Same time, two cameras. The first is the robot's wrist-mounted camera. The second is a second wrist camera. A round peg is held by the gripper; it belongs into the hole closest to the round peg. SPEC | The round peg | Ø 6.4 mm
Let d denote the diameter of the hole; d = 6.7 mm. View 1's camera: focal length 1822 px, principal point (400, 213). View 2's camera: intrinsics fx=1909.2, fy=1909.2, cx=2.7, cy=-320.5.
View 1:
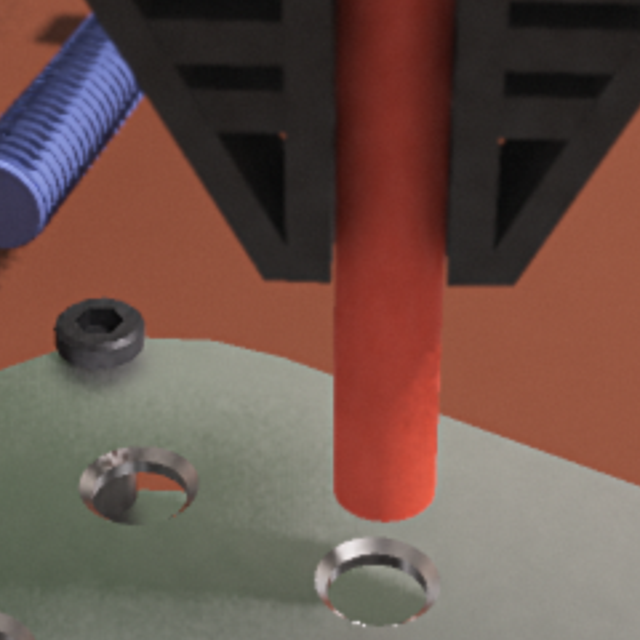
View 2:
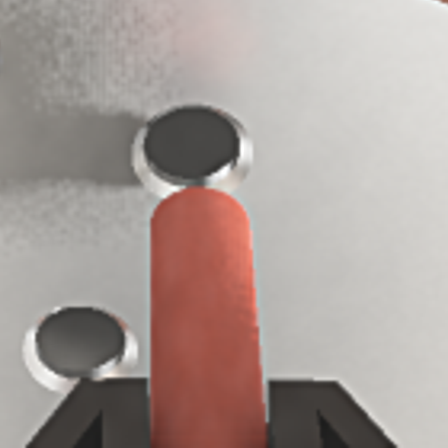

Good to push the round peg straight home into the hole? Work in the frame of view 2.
Yes. It's lined up and straight, so guide it straight in.
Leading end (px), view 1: (384, 488)
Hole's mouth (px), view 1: (377, 580)
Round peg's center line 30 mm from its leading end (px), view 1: (394, 61)
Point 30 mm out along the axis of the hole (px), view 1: (404, 190)
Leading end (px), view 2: (199, 228)
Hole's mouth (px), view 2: (192, 154)
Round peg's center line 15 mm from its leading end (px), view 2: (207, 394)
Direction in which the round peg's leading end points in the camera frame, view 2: [0.07, -0.36, 0.93]
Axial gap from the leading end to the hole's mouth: 7.9 mm
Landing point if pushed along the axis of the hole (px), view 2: (192, 154)
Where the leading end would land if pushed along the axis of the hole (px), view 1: (377, 580)
